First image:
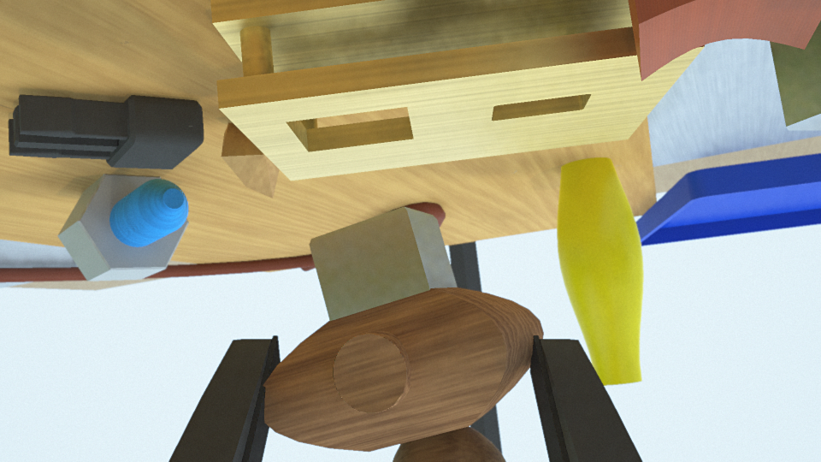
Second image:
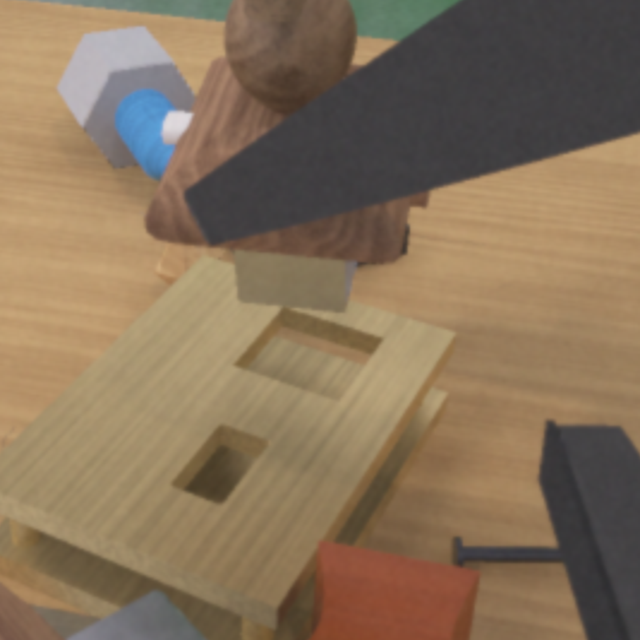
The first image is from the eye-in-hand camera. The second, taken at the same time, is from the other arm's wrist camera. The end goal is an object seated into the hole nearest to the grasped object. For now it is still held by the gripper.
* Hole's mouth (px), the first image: (354, 131)
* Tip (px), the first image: (374, 226)
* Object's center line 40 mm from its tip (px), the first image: (437, 446)
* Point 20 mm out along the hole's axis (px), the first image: (365, 239)
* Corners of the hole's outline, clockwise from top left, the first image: (285, 122), (407, 106), (413, 139), (308, 152)
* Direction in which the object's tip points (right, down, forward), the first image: [-0.28, -0.95, 0.15]
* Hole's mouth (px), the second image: (309, 351)
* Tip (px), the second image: (301, 272)
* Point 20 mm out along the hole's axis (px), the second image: (315, 258)
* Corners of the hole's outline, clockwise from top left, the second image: (283, 306), (384, 338), (338, 401), (232, 365)
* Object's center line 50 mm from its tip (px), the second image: (289, 22)
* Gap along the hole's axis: 17.6 mm
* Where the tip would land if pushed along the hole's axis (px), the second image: (297, 354)
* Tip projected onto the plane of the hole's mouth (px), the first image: (364, 132)

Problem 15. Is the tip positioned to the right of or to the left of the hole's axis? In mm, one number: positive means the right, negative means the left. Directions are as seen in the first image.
1.9

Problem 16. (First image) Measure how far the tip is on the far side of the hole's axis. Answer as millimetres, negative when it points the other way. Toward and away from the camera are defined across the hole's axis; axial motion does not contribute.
1.5

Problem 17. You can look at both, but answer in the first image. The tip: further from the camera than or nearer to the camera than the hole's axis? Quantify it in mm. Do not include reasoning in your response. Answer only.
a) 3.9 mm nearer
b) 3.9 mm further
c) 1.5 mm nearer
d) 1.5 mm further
d

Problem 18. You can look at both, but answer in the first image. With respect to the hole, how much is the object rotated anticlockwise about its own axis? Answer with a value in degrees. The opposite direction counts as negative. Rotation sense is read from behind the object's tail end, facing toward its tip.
15

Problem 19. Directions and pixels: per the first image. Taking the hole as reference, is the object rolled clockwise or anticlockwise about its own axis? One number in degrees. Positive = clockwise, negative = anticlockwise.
-15

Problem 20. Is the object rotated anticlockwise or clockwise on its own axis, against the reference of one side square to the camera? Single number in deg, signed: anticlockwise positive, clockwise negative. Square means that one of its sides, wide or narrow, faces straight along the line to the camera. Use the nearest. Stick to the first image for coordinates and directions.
18

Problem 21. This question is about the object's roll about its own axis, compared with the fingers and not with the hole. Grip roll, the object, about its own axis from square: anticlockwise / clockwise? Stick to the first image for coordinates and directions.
Anticlockwise

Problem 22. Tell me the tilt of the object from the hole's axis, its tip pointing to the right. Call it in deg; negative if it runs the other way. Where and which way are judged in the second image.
4

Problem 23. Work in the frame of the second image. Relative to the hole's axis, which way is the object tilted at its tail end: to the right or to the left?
Left

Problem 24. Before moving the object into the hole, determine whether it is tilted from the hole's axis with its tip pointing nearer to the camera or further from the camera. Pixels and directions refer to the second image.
Further

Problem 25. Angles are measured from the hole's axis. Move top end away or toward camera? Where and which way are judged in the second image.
away
